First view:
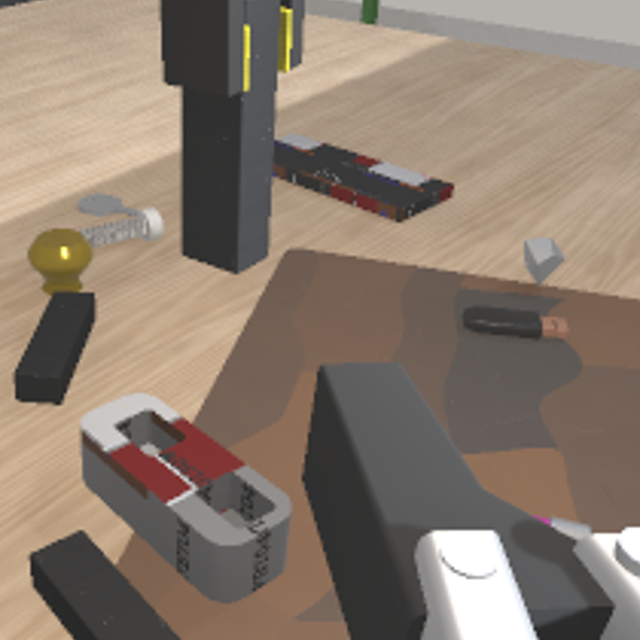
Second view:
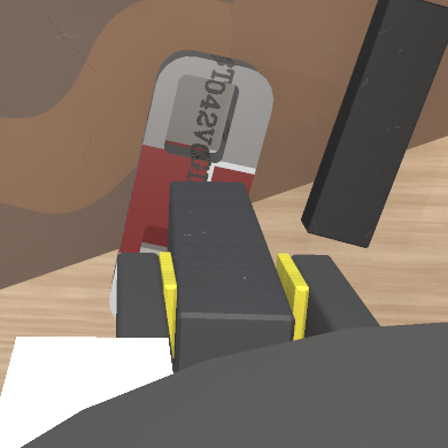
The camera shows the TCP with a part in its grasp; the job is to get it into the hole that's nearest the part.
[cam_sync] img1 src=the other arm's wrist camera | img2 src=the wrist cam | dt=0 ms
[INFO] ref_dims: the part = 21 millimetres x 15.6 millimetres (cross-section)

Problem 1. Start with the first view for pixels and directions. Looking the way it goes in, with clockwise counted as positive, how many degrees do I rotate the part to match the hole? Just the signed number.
+11
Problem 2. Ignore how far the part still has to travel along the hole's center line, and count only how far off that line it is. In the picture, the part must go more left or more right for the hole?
More right
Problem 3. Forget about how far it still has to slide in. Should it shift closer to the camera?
Yes
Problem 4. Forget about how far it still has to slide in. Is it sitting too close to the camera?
No
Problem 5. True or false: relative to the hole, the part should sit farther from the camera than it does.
False
